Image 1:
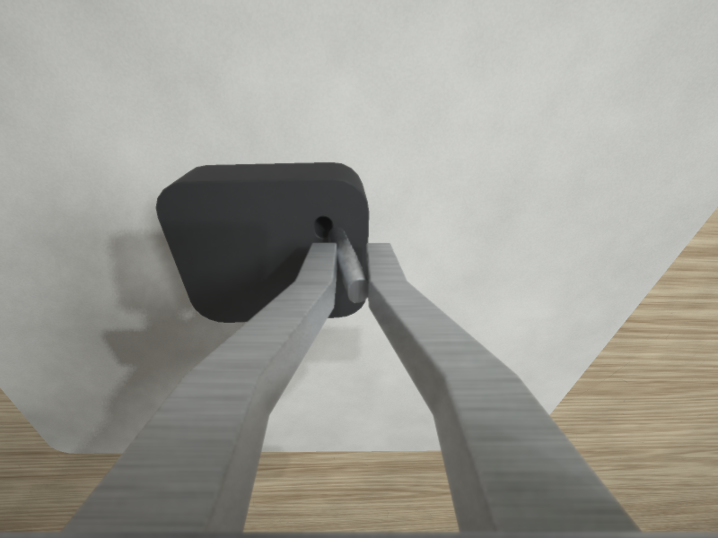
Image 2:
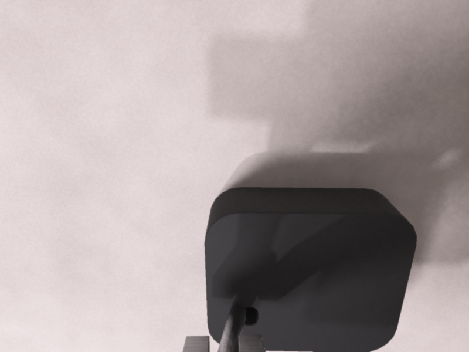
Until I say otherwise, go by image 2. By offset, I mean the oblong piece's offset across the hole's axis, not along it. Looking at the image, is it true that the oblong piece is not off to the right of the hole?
Yes
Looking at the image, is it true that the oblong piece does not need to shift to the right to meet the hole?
No
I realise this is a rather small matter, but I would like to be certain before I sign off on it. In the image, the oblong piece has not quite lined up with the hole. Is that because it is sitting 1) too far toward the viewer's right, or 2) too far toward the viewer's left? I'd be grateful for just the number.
2
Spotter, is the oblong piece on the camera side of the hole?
Yes
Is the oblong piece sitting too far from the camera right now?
No
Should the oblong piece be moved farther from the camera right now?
Yes
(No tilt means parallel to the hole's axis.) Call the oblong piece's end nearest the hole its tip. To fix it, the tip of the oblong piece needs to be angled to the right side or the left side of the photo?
It needs to be angled to the left side.
